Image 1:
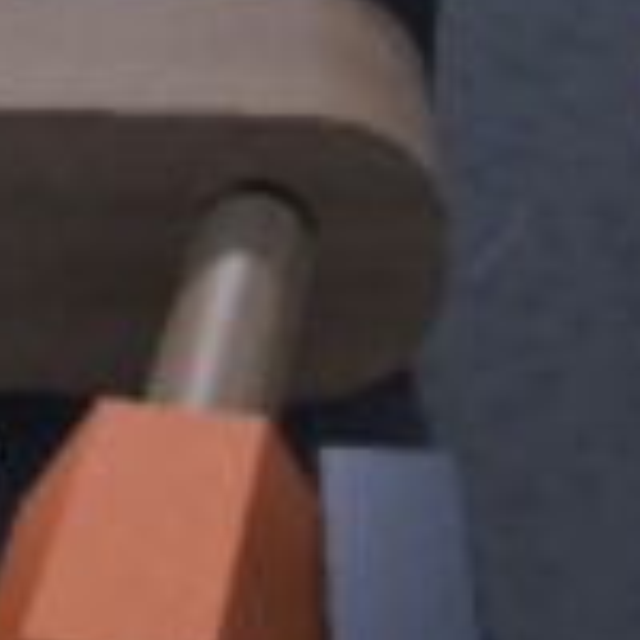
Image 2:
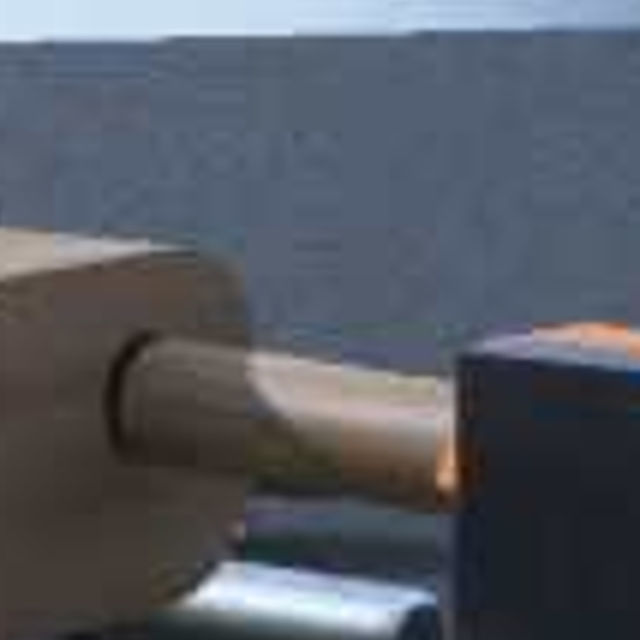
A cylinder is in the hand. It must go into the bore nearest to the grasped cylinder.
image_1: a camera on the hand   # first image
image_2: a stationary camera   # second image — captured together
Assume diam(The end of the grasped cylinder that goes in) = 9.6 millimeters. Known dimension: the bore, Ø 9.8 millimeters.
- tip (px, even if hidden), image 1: [256, 235]
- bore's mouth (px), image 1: [256, 231]
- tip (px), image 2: [149, 399]
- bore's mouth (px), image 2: [142, 397]
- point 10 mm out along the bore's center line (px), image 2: [251, 410]
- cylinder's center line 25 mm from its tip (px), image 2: [397, 441]
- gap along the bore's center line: 1 mm
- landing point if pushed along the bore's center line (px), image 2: [142, 398]
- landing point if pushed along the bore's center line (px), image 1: [256, 231]

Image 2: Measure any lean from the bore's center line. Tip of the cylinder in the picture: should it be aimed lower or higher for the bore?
lower

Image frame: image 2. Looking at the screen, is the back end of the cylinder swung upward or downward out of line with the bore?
downward

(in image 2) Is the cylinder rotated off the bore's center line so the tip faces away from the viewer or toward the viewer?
away

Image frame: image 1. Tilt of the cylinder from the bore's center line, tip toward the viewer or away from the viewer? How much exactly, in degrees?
0°

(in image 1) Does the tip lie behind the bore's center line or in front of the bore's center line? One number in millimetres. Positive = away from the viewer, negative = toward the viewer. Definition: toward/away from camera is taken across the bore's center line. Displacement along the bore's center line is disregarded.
0
